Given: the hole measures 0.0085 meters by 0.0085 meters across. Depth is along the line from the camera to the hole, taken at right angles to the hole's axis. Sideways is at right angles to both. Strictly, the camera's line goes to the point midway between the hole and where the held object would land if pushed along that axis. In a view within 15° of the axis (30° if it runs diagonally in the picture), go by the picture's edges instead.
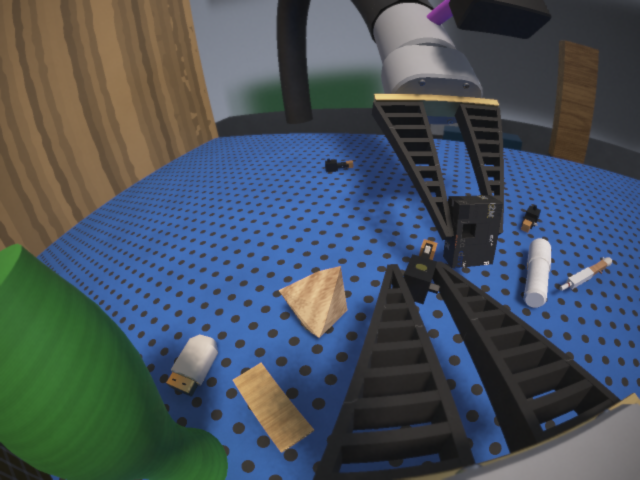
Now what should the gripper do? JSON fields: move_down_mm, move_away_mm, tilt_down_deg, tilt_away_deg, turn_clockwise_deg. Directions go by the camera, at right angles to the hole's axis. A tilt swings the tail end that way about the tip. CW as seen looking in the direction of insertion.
{"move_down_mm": -22.9, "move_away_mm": 13.2, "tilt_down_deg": -24, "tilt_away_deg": 15, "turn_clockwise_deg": -8}

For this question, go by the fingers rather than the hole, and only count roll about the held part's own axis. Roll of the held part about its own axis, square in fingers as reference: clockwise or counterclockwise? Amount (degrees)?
5° clockwise
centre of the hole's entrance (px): [469, 231]
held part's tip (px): [429, 246]
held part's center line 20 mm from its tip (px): [422, 267]
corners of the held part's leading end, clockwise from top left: [424, 238], [437, 242], [434, 254], [421, 250]
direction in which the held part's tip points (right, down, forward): [0.48, -0.49, 0.73]
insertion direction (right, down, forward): [0.03, -0.41, 0.91]
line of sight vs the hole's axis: 35°
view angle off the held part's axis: 32°
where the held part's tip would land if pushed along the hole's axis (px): [427, 243]
